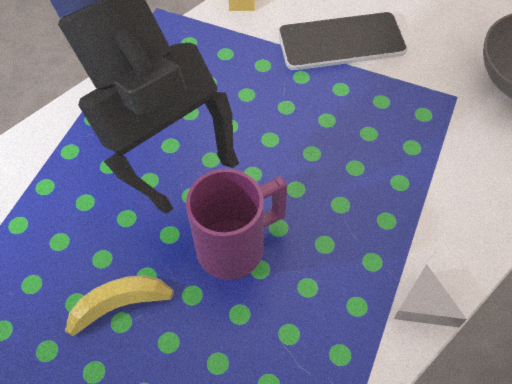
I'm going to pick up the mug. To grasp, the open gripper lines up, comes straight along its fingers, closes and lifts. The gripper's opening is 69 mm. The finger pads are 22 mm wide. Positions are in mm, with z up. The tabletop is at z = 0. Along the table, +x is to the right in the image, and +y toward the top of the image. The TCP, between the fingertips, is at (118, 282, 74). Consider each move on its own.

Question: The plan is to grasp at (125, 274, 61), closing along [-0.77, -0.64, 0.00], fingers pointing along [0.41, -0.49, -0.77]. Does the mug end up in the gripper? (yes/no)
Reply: no

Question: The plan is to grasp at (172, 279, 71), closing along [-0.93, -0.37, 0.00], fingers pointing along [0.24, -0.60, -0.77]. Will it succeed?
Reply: No

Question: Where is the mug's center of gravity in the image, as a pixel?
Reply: (233, 226)

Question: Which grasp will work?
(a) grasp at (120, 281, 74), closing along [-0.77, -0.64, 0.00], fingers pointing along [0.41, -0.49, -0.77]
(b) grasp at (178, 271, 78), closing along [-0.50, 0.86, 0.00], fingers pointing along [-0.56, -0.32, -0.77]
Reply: (b)

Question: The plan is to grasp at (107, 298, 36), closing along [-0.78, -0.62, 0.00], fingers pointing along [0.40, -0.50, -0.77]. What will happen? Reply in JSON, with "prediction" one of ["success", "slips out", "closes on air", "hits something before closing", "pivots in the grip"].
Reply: {"prediction": "closes on air"}

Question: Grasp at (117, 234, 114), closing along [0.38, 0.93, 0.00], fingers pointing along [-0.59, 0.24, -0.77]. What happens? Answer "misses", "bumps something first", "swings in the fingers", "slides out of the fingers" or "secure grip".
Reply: misses

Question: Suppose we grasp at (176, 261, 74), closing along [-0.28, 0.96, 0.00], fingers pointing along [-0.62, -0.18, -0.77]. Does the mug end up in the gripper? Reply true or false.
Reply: true

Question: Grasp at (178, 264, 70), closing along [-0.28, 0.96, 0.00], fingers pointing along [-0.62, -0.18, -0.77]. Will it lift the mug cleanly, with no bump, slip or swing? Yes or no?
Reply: Yes

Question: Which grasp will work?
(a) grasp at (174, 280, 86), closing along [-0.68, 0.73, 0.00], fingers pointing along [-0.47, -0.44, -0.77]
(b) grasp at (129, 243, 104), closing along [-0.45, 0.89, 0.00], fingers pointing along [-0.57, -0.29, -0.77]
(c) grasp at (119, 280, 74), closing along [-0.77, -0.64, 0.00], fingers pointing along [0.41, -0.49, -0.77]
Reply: (a)
